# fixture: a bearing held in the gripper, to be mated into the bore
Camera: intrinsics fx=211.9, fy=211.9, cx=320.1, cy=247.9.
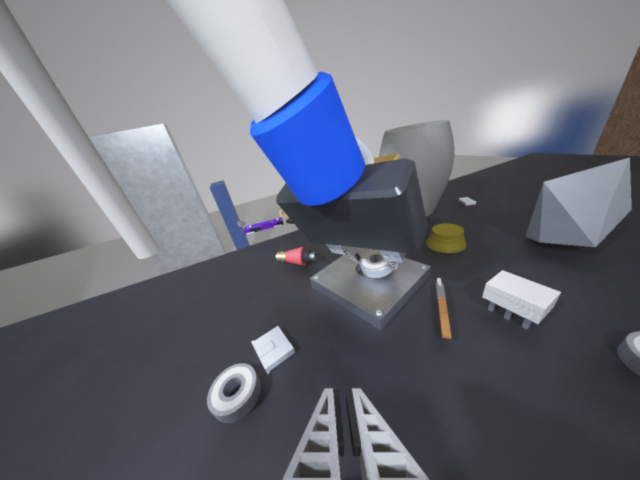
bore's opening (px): (371,267)
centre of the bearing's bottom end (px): (377,265)
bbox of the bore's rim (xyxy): [355, 259, 387, 278]
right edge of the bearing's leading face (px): (394,263)
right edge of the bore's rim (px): (387,267)
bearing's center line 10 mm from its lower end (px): (375,259)
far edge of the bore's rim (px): (370,259)
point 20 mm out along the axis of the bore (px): (370,253)
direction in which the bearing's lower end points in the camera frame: [0.36, 0.75, 0.56]
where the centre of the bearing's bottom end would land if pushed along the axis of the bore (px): (377,269)

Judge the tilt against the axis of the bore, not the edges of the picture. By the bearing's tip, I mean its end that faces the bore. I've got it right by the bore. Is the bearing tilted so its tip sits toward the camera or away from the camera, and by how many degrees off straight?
Tip away from the camera, 8°

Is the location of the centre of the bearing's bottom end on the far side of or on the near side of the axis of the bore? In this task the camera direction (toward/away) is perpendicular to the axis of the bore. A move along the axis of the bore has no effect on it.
near side

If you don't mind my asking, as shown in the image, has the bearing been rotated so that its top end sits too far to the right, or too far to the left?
Its top end sits 10° too far to the left.
